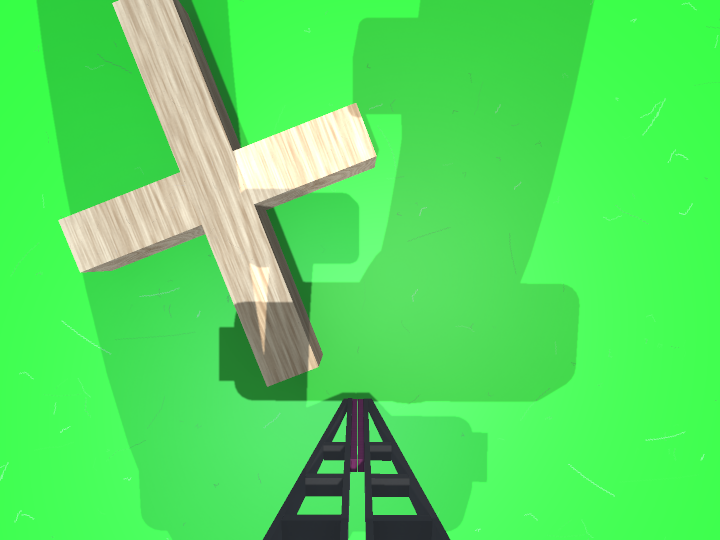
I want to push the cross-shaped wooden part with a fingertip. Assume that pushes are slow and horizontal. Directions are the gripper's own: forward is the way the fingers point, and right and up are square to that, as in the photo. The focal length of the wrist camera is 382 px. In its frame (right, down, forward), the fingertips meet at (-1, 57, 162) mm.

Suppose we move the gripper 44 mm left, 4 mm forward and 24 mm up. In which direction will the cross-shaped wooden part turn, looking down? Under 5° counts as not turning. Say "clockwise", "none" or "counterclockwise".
clockwise

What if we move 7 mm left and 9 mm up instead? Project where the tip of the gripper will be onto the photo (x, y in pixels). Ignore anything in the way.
(341, 383)

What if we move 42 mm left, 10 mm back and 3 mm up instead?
(252, 410)

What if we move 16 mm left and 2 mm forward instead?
(321, 400)

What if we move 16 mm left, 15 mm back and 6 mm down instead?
(317, 438)
